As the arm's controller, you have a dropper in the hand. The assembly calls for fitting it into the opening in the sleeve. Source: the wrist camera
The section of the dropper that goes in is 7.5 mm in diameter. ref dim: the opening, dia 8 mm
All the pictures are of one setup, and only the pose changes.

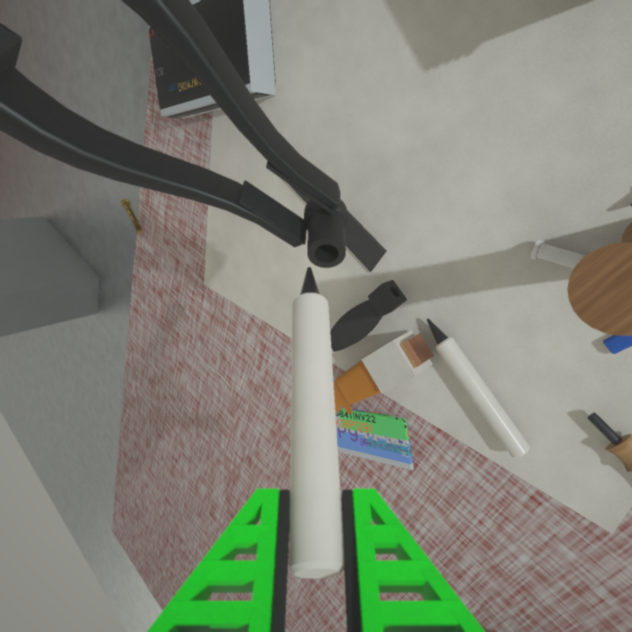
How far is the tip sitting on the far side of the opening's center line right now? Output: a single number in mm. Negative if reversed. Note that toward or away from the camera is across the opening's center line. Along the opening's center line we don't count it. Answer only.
+2.4
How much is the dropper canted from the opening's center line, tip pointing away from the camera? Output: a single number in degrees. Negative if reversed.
0
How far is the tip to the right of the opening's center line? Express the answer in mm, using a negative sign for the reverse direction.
-5.7
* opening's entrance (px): (326, 253)
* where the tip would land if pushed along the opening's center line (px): (309, 259)

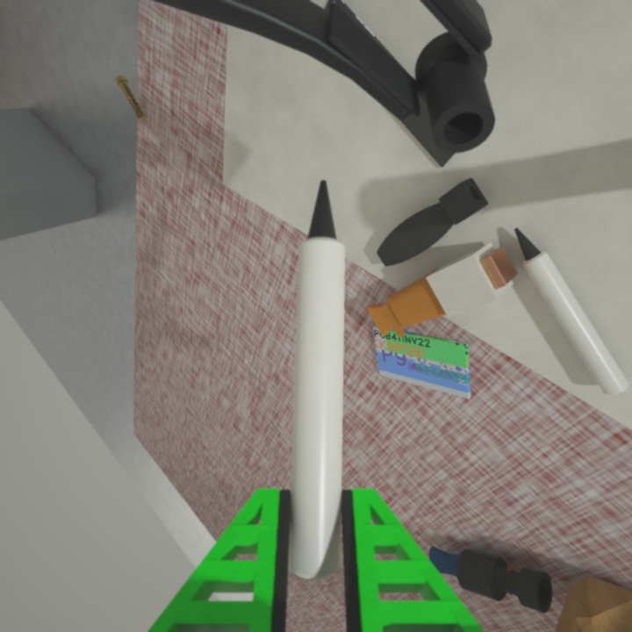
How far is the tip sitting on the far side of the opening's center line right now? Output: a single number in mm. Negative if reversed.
+7.8
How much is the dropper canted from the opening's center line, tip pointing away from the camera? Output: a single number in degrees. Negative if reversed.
-20
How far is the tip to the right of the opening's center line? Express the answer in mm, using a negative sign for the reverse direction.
-32.1
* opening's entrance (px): (463, 128)
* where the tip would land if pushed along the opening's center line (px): (323, 180)

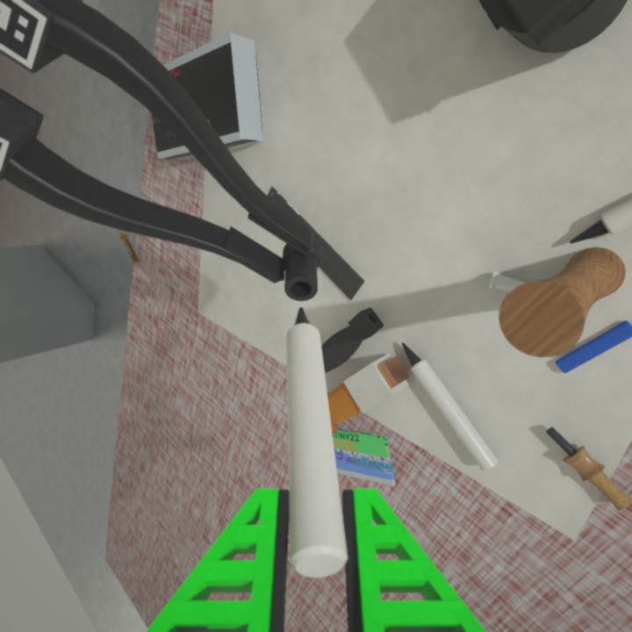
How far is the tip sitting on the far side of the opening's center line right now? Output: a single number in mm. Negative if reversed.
-3.6
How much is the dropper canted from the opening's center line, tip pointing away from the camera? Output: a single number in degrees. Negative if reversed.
+11
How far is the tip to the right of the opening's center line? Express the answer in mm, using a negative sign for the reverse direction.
+0.1
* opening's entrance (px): (301, 289)
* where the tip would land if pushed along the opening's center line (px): (301, 282)
